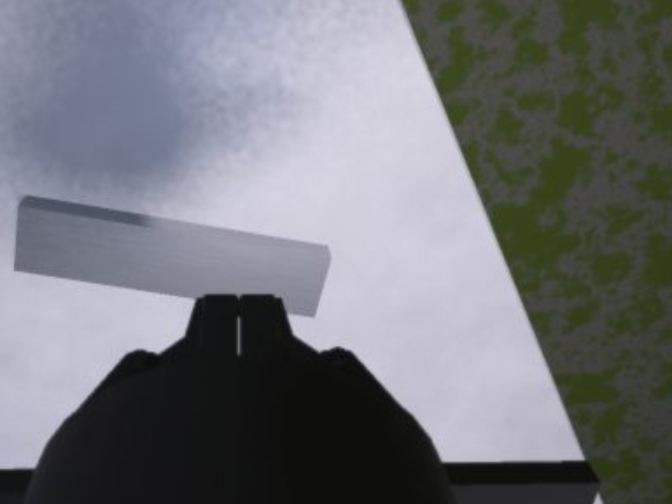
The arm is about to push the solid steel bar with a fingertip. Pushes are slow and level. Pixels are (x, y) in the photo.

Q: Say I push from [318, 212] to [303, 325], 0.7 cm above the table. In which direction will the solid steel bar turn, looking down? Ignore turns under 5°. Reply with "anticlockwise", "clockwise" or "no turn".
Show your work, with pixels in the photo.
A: In the photo, it goes mostly down.
The center of mass is at [174, 257].
The push's line passes right of the center of mass.
Pushing down, right of the center of mass, turns it clockwise.
Answer: clockwise
